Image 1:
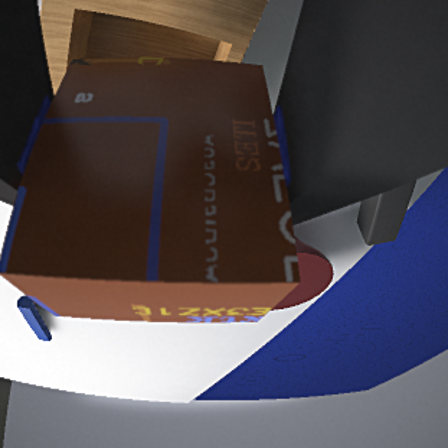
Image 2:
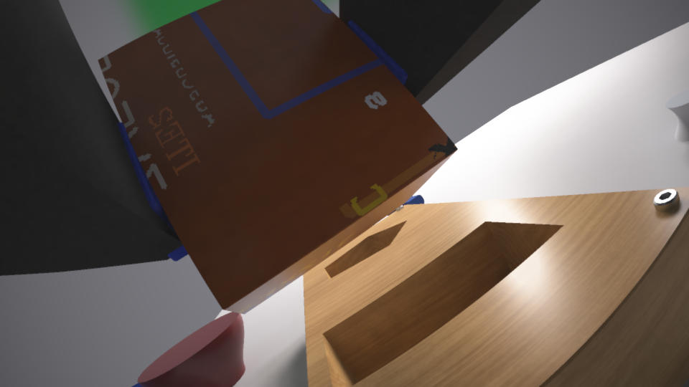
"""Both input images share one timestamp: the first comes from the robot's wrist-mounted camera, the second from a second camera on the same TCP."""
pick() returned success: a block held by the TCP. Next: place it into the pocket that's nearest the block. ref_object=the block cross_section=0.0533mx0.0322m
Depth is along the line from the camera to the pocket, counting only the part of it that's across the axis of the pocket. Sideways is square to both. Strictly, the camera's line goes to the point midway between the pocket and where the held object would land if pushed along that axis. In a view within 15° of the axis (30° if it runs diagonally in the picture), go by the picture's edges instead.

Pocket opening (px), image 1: (141, 67)
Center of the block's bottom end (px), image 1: (165, 101)
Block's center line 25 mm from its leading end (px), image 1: (158, 163)
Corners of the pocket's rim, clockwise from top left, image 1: (74, 8), (232, 44), (201, 123), (64, 95)
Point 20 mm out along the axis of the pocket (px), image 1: (132, 91)
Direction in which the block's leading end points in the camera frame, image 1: [-0.04, -0.88, 0.47]
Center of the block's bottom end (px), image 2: (341, 241)
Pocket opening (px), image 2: (430, 290)
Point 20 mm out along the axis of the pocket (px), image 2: (385, 216)
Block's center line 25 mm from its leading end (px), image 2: (276, 152)
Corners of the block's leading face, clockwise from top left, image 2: (223, 310), (458, 149), (407, 201), (243, 314)
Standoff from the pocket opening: 20.6 mm
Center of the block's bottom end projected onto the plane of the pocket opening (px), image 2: (390, 317)
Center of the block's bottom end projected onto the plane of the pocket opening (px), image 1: (170, 75)
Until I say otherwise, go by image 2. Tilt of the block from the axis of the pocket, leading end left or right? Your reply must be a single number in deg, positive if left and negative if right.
-4.5
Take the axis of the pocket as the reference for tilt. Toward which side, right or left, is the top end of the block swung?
left
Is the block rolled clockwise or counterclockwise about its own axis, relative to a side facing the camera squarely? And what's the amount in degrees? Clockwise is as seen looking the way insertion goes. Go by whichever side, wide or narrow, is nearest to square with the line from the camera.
15.4 degrees counterclockwise
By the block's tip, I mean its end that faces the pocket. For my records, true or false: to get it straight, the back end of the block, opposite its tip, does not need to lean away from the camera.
True
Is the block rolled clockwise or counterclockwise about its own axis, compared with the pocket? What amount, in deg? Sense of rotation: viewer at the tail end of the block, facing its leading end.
12.7 degrees counterclockwise
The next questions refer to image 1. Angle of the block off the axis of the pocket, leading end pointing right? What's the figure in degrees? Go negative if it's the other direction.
-3.4
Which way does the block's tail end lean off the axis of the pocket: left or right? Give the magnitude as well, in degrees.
3.4 degrees right
